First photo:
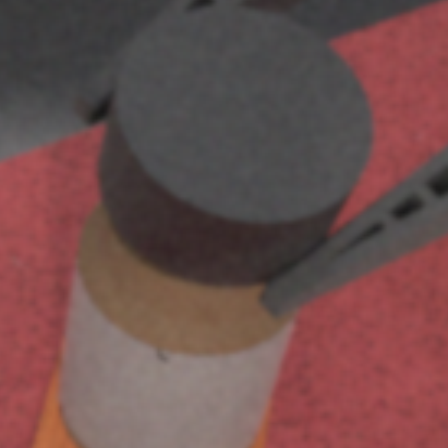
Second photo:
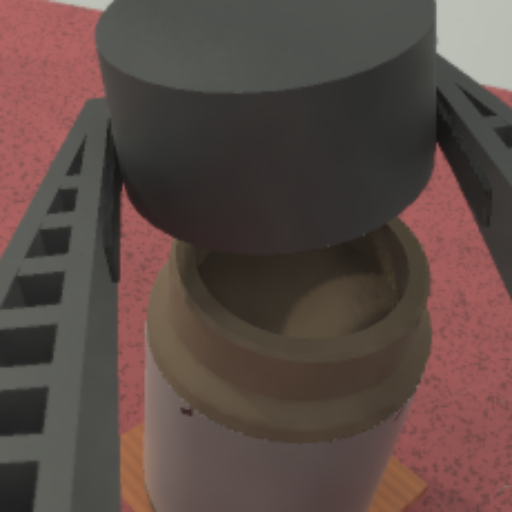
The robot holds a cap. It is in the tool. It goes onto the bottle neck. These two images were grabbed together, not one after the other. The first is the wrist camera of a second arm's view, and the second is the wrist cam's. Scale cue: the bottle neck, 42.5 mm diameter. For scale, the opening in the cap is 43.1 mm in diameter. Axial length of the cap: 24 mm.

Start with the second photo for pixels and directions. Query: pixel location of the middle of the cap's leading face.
[278, 155]
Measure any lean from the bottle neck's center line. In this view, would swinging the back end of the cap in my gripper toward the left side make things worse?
Yes
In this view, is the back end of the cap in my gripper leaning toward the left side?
Yes
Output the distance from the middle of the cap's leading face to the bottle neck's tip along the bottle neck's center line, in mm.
16.6 mm
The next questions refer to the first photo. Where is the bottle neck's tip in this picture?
[204, 211]
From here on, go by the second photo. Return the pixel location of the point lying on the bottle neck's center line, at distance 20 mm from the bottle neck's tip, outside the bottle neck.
[320, 159]
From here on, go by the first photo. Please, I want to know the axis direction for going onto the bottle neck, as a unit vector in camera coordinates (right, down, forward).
[-0.14, 0.67, 0.73]
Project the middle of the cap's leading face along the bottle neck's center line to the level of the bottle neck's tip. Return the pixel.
[204, 237]
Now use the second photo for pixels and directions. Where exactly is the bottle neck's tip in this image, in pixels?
[302, 256]
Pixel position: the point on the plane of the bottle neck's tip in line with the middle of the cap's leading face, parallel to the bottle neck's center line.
[266, 234]
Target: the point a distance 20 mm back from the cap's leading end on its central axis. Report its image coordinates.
[267, 37]
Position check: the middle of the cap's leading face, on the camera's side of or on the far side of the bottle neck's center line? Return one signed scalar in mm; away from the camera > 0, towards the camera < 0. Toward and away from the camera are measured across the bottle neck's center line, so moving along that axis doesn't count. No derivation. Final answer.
3.6
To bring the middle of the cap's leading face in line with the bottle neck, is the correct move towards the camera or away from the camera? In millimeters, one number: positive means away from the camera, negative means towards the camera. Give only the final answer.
-3.6
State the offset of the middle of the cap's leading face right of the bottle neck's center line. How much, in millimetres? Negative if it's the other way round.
-6.4
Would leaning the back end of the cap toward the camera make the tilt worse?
No
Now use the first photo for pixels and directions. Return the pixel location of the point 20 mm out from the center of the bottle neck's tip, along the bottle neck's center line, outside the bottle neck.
[219, 142]
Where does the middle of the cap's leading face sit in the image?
[218, 181]
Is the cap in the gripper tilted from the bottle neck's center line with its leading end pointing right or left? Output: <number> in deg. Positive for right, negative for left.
-5
